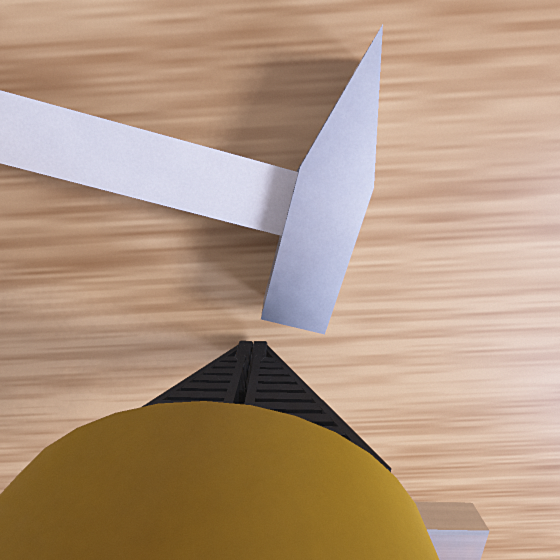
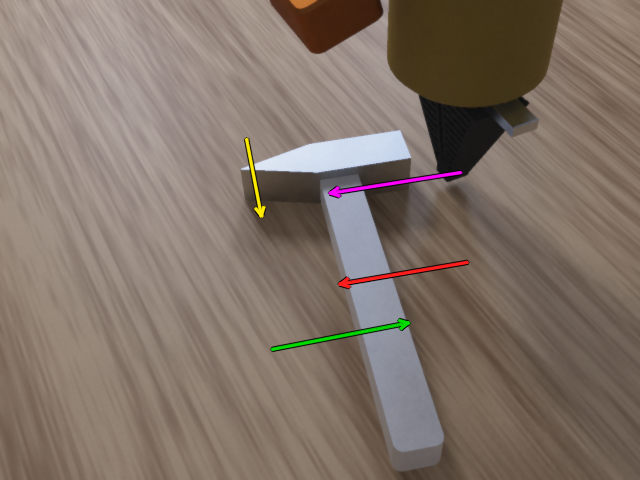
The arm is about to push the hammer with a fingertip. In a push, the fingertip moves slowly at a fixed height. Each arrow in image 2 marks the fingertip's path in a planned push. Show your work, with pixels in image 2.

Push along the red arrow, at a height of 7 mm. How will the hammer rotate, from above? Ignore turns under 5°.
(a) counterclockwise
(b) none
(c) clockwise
Center of mass: (343, 182)
Path: (467, 262) to (340, 284)
Looking along the push, its line passes 63 mm left of the center of mass.
Pushing on the left turns it clockwise.
Answer: c
